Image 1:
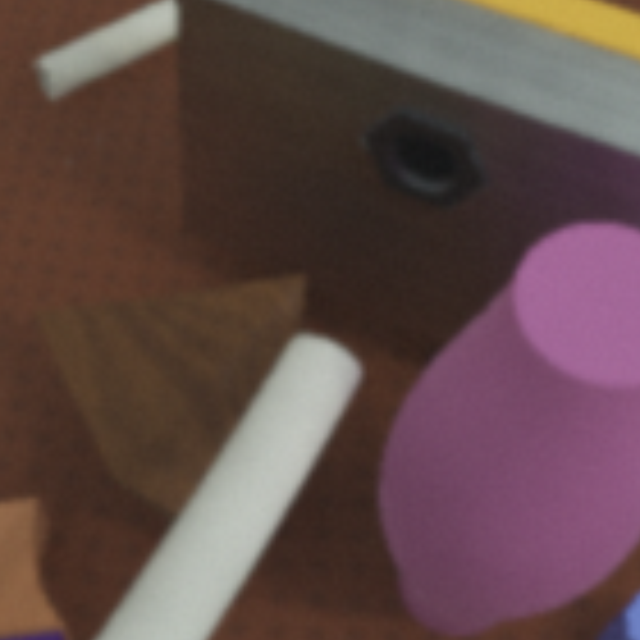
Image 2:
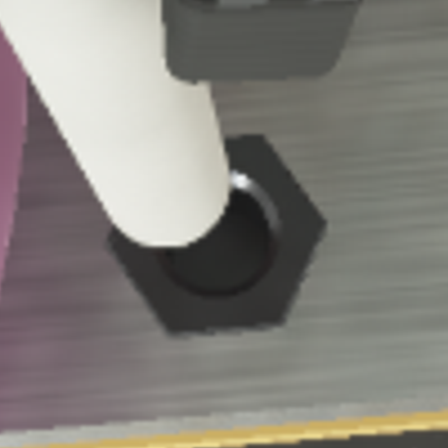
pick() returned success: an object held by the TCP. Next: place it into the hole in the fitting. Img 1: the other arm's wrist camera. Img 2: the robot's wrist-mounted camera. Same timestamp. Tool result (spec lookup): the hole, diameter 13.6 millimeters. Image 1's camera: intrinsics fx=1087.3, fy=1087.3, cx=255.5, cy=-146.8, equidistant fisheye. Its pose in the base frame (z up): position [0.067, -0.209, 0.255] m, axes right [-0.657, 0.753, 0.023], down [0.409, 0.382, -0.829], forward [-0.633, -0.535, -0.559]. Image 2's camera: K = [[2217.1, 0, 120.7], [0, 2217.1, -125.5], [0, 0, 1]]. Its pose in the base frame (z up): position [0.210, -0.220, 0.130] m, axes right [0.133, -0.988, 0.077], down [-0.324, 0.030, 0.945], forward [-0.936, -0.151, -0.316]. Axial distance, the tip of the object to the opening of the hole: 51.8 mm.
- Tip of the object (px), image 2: (165, 182)
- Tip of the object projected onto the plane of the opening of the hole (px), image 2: (189, 256)
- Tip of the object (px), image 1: (325, 360)
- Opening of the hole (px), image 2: (216, 233)
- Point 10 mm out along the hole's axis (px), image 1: (403, 197)
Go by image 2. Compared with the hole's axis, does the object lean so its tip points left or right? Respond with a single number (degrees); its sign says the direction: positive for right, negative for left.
+1
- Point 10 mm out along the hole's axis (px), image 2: (212, 220)
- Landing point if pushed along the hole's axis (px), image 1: (440, 161)
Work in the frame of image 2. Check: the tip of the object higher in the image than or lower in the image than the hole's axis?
Lower
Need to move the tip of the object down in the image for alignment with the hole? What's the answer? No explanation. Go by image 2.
No
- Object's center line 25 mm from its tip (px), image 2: (144, 131)
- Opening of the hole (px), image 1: (422, 163)
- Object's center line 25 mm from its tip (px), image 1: (256, 476)
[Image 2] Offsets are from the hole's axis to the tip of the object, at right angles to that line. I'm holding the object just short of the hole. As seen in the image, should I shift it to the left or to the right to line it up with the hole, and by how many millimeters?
To the right, 3.3 mm
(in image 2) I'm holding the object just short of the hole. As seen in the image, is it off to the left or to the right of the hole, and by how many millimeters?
To the left, 3.3 mm
